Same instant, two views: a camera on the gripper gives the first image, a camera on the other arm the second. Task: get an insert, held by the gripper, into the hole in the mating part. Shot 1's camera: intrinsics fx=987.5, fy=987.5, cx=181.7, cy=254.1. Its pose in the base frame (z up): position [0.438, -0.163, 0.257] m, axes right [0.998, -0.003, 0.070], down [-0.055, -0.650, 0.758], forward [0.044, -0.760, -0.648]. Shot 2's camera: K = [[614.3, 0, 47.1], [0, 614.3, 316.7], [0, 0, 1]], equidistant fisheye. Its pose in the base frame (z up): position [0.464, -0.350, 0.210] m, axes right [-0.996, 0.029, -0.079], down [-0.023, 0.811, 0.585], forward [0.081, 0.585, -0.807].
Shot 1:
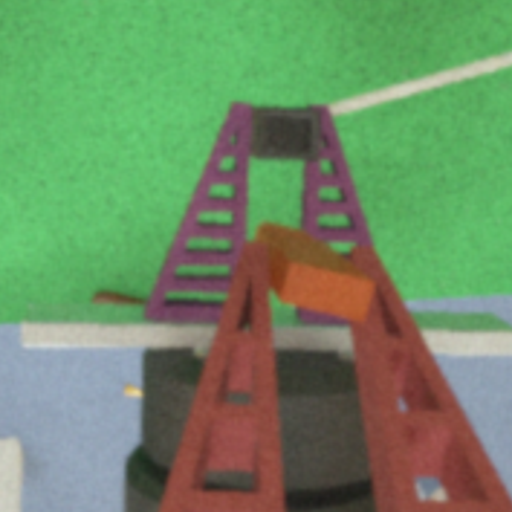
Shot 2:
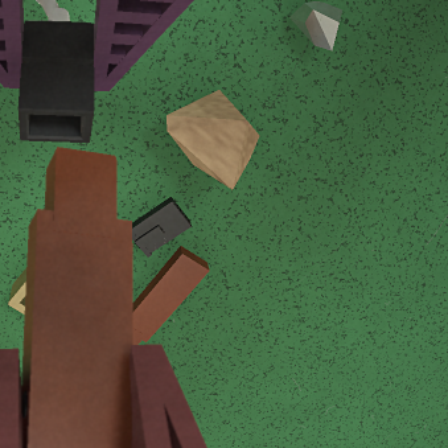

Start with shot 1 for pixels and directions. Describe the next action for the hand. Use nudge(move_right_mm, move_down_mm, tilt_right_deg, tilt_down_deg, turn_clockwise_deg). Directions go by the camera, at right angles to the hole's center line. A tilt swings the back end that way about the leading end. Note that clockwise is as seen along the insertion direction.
nudge(4.6, -21.0, 0, 0, -12)

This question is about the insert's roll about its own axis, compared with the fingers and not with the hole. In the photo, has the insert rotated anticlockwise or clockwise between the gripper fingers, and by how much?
It has rotated 12.2° clockwise between the fingers.
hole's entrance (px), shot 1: x=289, y=134
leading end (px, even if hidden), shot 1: x=279, y=240
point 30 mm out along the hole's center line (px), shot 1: x=313, y=141
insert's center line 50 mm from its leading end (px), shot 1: x=324, y=288
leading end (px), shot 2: x=80, y=161
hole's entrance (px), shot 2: x=55, y=127
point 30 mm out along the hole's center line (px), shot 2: x=50, y=274
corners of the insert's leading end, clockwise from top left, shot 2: x=57, y=146, x=114, y=155, x=101, y=174, x=47, y=166
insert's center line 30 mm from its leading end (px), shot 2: x=76, y=360
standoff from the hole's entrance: 19 mm
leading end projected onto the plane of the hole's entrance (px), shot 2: x=81, y=62
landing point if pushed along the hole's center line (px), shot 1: x=267, y=228

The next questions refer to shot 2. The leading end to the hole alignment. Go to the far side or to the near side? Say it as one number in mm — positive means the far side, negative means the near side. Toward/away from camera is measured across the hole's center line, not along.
+21
